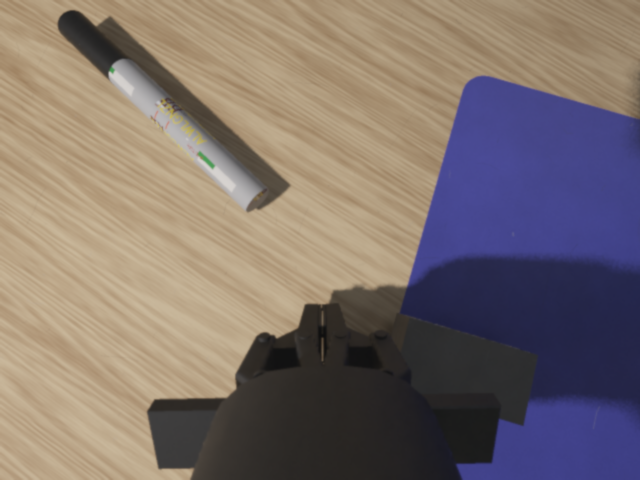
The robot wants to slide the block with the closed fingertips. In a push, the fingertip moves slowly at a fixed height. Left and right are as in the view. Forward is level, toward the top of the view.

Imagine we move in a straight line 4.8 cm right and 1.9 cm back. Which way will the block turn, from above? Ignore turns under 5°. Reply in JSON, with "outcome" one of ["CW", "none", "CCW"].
{"outcome": "CCW"}

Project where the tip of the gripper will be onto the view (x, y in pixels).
[425, 366]

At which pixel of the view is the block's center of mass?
[453, 363]

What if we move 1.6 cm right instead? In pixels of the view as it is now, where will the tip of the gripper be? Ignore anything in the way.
[356, 324]

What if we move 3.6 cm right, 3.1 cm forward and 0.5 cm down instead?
[395, 259]

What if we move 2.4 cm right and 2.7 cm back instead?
[373, 384]
